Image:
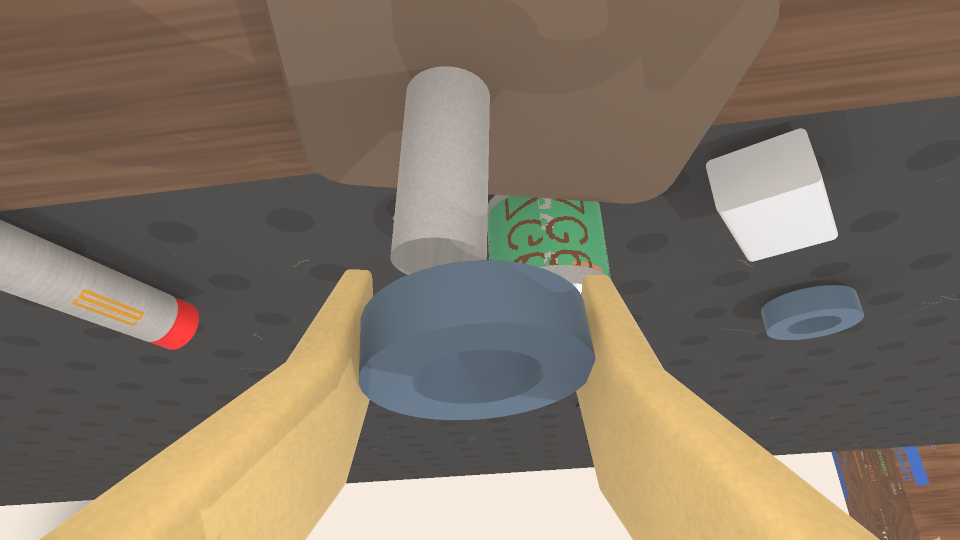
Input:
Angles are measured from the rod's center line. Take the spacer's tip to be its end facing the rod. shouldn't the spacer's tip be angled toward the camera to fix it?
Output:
yes
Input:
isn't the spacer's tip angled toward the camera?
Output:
no
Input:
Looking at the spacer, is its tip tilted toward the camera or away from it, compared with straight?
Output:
away
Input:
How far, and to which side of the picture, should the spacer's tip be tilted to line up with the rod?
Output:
5° to the right
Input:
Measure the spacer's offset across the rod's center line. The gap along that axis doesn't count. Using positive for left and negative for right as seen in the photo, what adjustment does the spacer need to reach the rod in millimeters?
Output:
+6 mm
